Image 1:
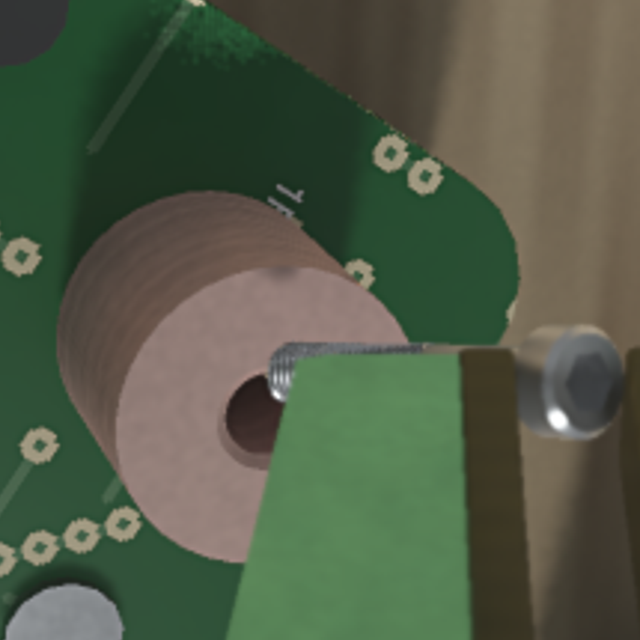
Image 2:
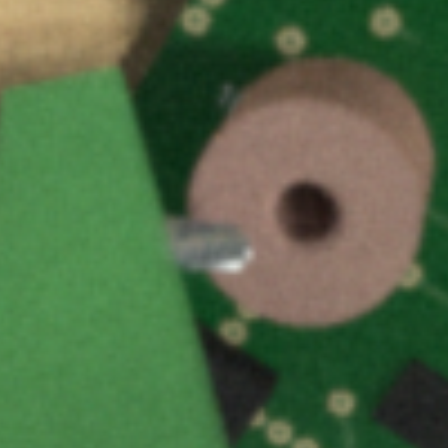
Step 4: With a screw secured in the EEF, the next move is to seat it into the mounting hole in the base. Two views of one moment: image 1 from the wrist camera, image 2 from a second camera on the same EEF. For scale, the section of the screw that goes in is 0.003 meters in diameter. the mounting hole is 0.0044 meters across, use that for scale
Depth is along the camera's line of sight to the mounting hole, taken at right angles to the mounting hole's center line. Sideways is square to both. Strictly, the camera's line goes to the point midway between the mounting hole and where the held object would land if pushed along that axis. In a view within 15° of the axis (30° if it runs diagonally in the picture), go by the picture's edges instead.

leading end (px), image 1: (290, 372)
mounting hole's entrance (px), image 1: (271, 417)
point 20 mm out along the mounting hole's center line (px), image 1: (413, 588)
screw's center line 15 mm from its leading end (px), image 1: (506, 379)
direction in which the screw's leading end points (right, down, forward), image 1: [-0.64, -0.02, 0.77]
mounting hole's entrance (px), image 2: (303, 215)
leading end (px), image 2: (230, 247)
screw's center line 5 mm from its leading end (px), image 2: (195, 244)
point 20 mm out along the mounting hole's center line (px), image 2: (257, 324)
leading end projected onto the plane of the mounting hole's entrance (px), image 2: (242, 224)
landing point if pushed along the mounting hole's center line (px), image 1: (260, 339)

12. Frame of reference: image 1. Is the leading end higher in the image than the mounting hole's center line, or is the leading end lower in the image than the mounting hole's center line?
higher

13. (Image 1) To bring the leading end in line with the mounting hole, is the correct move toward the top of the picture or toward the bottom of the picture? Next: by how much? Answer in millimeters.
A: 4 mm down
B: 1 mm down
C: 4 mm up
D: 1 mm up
A

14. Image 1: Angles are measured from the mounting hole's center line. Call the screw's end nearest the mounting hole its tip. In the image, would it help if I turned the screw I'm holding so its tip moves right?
Yes

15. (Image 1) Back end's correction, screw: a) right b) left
b

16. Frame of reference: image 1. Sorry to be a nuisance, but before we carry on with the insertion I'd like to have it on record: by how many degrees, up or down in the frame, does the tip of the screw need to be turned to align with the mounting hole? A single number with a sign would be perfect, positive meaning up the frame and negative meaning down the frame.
+15°

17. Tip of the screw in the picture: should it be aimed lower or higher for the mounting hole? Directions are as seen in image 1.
higher

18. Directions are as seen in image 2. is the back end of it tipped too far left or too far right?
left

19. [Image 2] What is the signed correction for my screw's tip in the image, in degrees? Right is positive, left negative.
-24°
